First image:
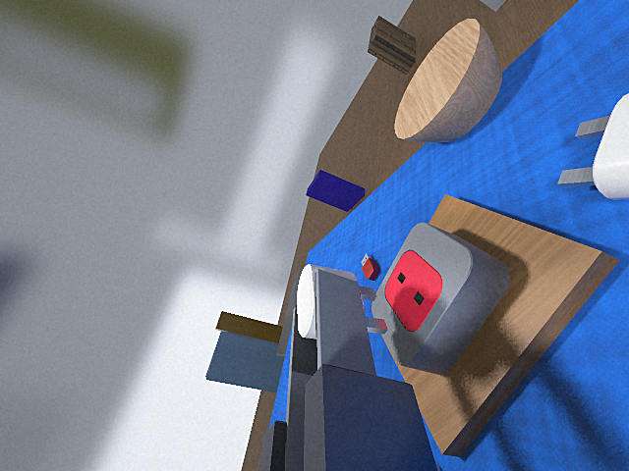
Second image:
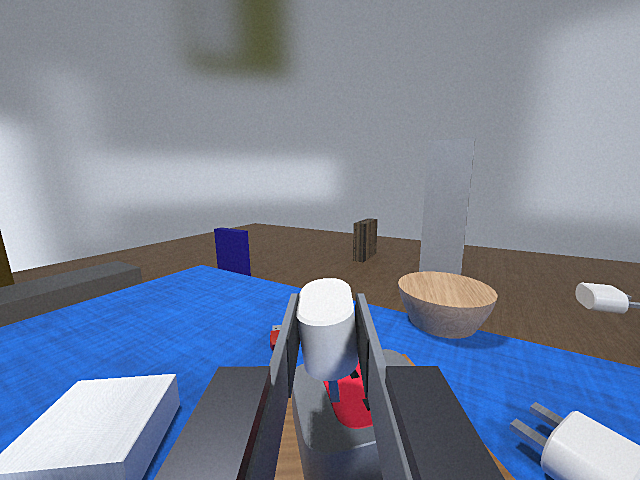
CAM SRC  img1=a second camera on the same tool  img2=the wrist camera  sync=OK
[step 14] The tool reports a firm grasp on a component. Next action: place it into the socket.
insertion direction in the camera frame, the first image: [0.91, 0.33, 0.26]
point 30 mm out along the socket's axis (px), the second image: [362, 337]
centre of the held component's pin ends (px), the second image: [334, 378]
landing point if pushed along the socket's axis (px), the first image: [399, 316]
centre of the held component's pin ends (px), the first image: [379, 309]
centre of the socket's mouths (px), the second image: [360, 387]
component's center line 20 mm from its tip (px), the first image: [346, 304]
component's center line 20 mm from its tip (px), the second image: [330, 343]
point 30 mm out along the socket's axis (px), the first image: [364, 272]
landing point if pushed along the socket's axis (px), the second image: [334, 402]
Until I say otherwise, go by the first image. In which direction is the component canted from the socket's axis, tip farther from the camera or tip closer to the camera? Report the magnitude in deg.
1° closer
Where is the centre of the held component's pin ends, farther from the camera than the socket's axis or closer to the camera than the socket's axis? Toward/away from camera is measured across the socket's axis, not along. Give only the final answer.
farther
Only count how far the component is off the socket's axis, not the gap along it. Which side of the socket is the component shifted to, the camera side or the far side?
The far side, 1.9 mm.
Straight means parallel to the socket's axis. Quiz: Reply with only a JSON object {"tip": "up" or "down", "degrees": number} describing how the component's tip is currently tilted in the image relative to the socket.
{"tip": "up", "degrees": 7}
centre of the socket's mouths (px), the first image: [409, 287]
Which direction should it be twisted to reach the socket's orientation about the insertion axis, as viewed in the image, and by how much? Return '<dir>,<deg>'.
counterclockwise,15
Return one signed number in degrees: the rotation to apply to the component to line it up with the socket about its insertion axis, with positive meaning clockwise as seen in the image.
-15
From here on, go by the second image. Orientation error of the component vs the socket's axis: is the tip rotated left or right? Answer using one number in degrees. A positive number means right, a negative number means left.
6
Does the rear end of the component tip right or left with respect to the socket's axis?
left
